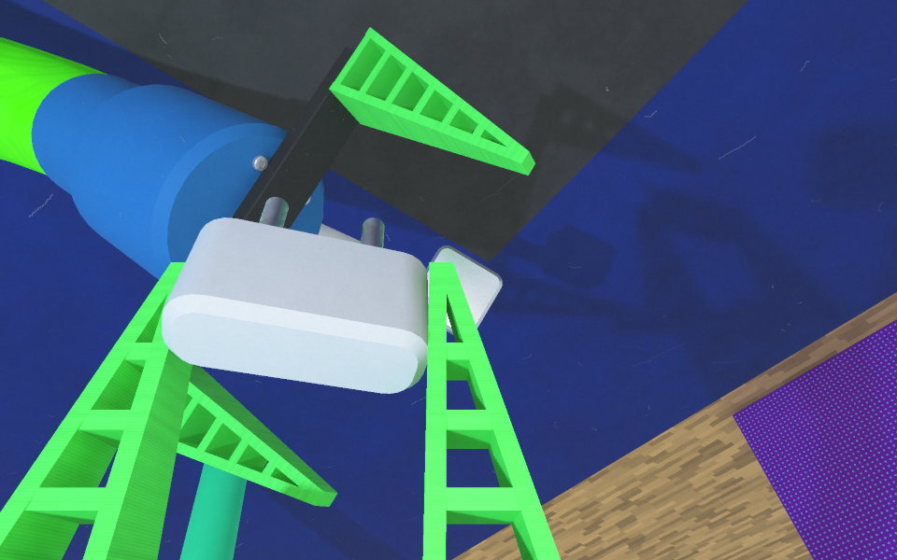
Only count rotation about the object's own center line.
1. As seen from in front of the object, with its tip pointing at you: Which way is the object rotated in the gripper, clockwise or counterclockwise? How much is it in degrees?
Counterclockwise, 16°

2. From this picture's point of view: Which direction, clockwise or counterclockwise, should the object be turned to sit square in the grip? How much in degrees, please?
Counterclockwise, 16°

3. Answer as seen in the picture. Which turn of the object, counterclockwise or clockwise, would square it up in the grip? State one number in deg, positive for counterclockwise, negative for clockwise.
16
